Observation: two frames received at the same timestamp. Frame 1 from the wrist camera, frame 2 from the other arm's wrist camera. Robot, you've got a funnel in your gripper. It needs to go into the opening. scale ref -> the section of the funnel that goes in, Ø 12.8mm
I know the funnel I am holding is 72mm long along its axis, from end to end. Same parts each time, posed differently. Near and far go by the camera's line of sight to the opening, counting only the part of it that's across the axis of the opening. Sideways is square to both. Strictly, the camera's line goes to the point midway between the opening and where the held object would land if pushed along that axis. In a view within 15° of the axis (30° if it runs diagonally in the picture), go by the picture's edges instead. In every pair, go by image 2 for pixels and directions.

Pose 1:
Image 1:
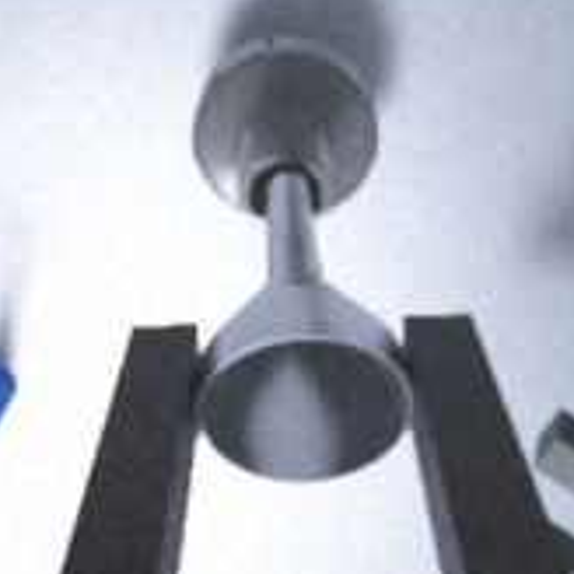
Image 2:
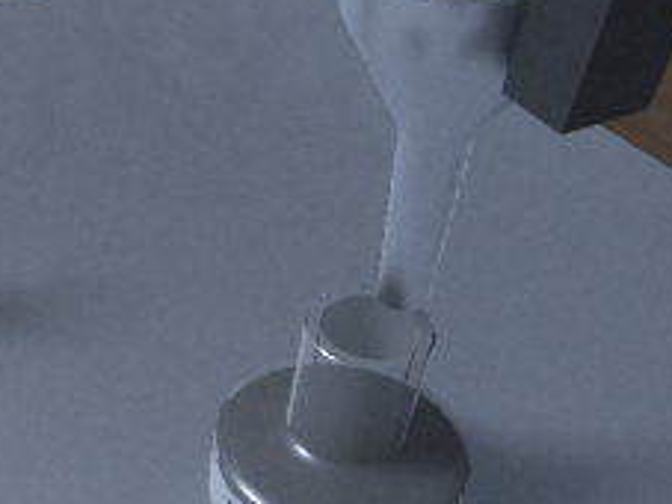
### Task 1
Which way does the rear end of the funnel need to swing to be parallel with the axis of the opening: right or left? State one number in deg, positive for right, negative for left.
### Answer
+3

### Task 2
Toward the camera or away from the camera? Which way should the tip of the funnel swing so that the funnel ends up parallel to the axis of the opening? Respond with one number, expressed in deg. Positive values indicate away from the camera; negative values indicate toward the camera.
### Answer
-5

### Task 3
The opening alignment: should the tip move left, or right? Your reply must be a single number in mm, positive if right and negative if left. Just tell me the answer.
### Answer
-4.6

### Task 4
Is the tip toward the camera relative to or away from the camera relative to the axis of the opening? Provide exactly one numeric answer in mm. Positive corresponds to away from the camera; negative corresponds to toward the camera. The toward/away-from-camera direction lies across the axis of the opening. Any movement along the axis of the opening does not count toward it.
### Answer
+3.4

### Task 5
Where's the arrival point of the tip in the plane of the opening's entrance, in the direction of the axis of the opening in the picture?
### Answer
(395, 320)

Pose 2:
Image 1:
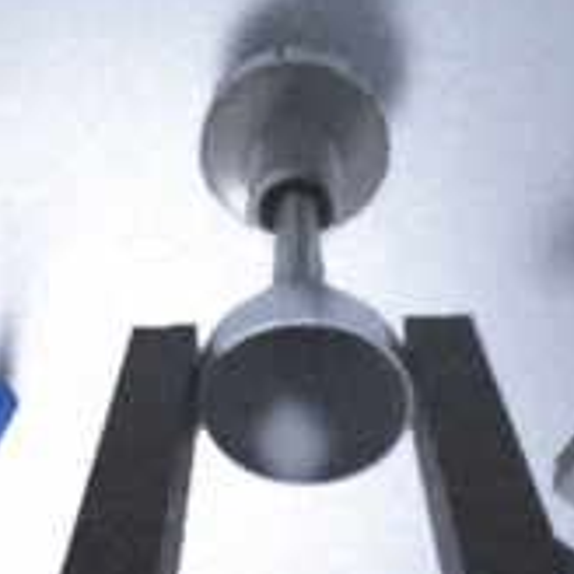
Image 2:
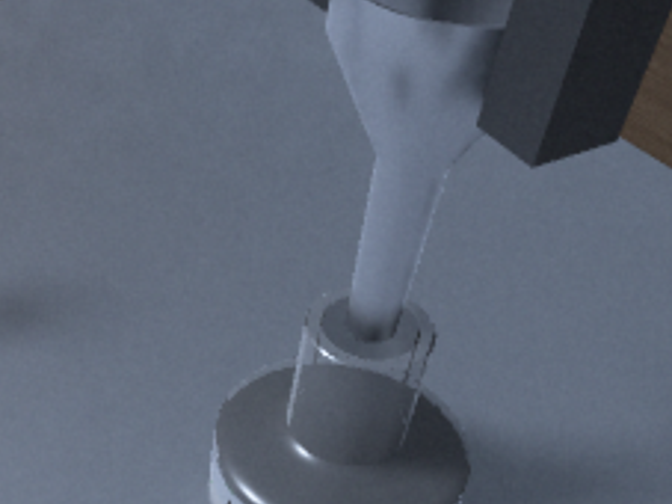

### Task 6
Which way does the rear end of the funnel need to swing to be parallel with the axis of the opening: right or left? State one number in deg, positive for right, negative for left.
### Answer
0

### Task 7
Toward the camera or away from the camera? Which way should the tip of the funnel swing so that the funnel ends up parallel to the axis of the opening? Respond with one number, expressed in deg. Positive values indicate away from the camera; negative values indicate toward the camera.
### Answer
0

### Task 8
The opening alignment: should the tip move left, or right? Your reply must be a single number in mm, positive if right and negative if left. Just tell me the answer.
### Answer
0.0

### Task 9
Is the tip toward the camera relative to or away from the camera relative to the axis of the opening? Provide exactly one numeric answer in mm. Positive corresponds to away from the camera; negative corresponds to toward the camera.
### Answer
0.0

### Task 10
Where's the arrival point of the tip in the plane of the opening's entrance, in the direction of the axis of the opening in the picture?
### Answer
(370, 326)

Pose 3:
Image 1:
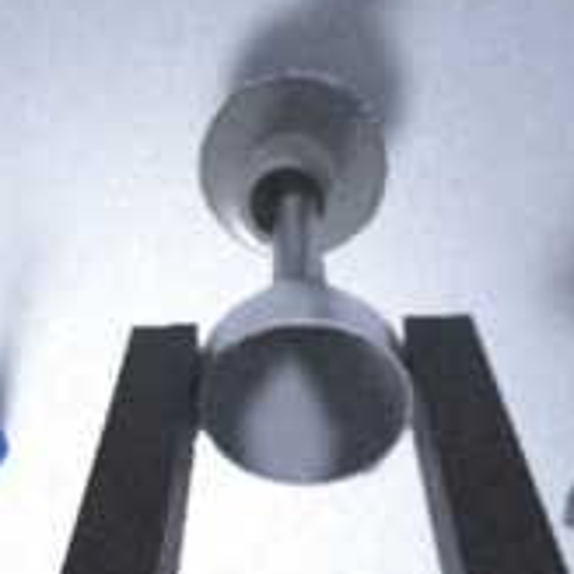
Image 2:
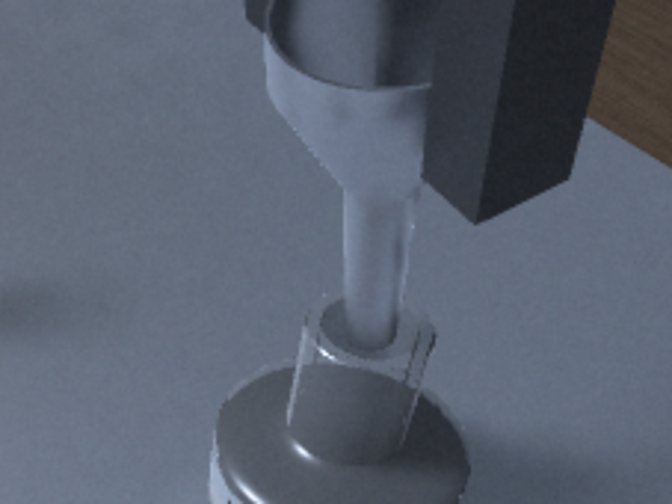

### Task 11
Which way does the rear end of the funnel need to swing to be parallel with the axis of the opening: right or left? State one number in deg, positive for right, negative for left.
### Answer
+6

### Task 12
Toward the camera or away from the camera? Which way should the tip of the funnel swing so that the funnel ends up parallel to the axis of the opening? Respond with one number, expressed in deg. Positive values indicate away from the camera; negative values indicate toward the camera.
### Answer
-10

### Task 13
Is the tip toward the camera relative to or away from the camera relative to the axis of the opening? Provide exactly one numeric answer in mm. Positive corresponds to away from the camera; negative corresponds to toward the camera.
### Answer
-3.0

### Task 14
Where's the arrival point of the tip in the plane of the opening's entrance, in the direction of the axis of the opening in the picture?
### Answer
(369, 336)

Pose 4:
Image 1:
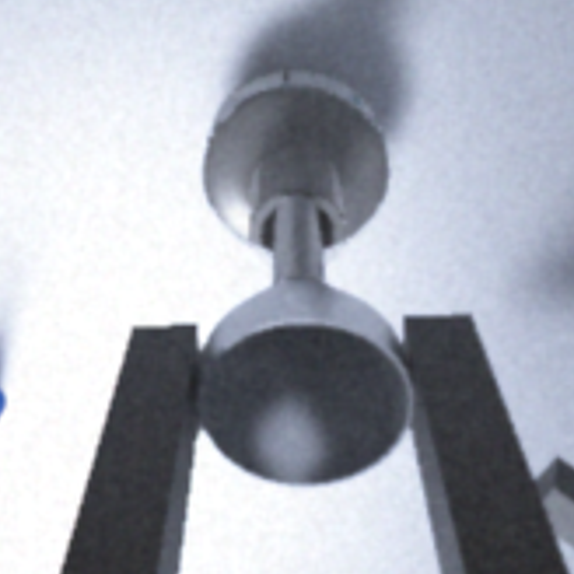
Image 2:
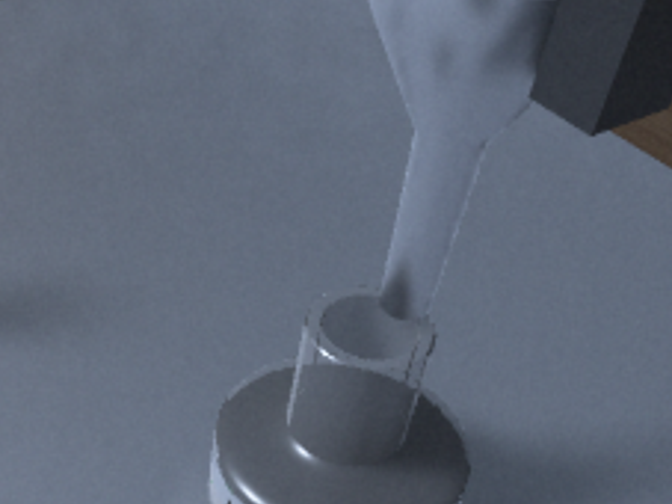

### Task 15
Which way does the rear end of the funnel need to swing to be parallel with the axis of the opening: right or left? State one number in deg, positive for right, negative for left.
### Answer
0

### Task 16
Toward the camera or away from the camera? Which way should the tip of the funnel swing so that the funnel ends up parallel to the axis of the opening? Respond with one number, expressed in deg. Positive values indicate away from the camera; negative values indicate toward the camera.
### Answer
0

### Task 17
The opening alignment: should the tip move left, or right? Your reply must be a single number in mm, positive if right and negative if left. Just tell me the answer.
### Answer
-5.4

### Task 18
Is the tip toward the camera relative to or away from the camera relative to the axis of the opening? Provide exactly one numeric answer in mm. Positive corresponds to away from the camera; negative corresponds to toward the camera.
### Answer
+6.1

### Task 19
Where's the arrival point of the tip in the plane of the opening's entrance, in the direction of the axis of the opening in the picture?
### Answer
(401, 313)
